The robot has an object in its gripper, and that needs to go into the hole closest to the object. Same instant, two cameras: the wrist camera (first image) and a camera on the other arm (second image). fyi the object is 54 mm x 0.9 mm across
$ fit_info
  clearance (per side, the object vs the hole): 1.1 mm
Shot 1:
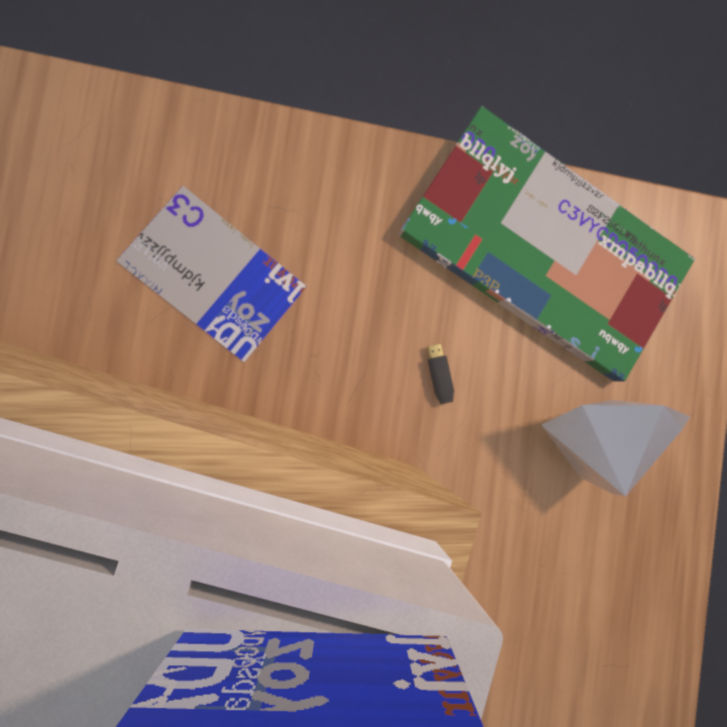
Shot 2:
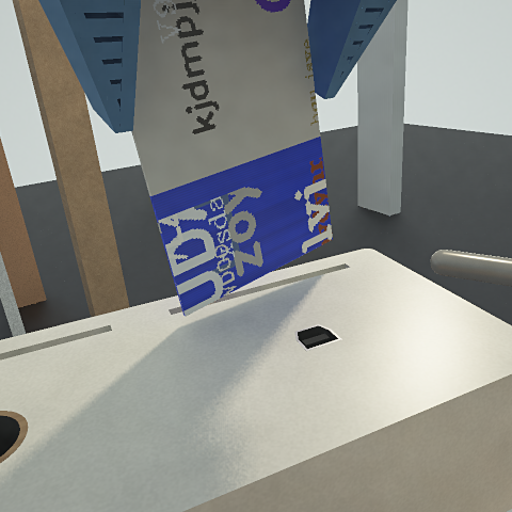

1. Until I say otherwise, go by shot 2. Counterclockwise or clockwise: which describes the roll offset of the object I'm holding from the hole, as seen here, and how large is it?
Counterclockwise, 15°.

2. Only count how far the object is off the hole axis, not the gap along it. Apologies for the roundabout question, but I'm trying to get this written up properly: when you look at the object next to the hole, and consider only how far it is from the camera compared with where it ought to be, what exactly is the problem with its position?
It's too close to the camera

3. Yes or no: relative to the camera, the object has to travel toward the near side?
No

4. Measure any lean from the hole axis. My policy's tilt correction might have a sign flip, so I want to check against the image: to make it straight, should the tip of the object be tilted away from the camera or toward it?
The tip should be tilted toward the camera.

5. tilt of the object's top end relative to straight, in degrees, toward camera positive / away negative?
+2°

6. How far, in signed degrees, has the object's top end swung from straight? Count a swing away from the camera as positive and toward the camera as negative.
-2°

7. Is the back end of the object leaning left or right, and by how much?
Left, 5°

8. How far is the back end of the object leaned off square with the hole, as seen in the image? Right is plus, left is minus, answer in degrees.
-5°

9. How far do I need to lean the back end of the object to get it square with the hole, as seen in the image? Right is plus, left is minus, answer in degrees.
5°
